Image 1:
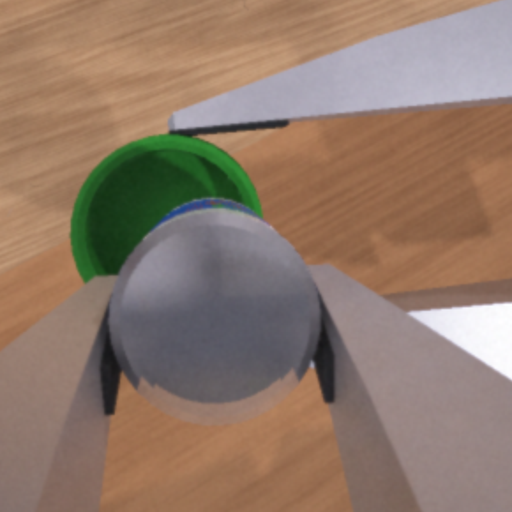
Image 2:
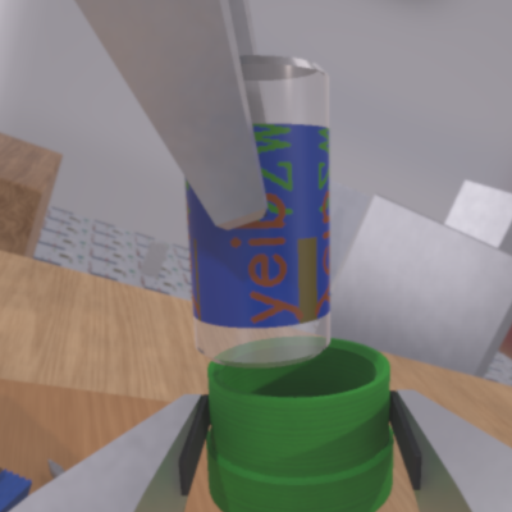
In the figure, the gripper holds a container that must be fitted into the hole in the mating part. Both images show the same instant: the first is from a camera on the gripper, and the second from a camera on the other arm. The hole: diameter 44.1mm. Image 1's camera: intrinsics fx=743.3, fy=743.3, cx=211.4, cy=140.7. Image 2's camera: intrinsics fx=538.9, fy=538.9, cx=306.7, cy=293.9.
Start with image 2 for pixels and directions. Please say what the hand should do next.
Move the container 9.5 mm to the right and 10.6 mm away from the viewer. Then slide it straight in.
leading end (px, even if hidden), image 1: [212, 266]
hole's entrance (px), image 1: [167, 231]
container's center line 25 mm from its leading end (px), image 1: [212, 281]
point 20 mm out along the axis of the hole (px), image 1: [163, 238]
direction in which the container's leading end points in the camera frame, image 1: [-0.01, 0.04, 1.00]
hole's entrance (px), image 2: [299, 363]
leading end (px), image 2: [263, 347]
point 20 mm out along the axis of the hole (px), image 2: [297, 294]
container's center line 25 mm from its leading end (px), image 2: [260, 252]
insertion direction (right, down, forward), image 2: [0.01, 0.97, 0.22]
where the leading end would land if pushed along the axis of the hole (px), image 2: [264, 378]
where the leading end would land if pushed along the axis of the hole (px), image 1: [211, 262]
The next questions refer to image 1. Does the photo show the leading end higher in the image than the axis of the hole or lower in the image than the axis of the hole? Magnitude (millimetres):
8.1 mm lower
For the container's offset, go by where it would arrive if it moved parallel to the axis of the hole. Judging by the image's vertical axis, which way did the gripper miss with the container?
Down
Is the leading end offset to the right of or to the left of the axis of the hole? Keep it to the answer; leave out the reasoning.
right
